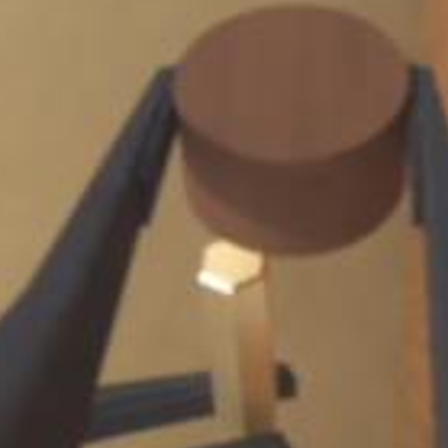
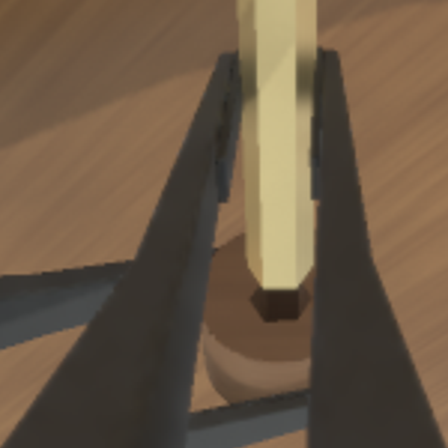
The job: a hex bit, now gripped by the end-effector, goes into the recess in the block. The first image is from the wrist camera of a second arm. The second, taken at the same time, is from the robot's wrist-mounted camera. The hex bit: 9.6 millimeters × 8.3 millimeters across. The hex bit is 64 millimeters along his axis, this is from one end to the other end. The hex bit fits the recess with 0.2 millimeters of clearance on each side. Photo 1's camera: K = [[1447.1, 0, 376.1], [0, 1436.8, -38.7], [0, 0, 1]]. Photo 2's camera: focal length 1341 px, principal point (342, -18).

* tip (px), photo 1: (233, 260)
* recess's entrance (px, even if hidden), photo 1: (281, 174)
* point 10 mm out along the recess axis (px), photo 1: (284, 230)
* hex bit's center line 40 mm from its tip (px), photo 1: (249, 433)
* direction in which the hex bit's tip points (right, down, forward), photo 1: [0.00, -0.77, -0.63]
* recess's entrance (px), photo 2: (280, 298)
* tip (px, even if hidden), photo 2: (280, 267)
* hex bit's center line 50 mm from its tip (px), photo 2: (277, 9)
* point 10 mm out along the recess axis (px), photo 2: (278, 258)
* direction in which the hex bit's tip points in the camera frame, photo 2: [-0.02, 0.77, 0.64]
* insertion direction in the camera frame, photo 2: [0.01, 0.77, 0.64]
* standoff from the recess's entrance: 16.7 mm
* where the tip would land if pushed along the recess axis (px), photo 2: (284, 336)
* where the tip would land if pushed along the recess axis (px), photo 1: (225, 170)
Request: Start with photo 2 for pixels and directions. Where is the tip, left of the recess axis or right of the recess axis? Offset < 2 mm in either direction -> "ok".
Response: ok
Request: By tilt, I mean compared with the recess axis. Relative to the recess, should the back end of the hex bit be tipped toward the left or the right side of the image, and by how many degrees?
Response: Toward the left side, 2 degrees
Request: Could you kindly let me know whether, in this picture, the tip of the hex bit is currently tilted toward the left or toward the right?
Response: The tip is tilted toward the left.
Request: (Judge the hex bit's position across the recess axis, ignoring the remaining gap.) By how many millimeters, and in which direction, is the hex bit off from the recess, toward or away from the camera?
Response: 7.1 mm toward the camera
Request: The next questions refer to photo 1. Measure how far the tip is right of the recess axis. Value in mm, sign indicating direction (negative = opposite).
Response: -6.9
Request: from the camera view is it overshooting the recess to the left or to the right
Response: to the left
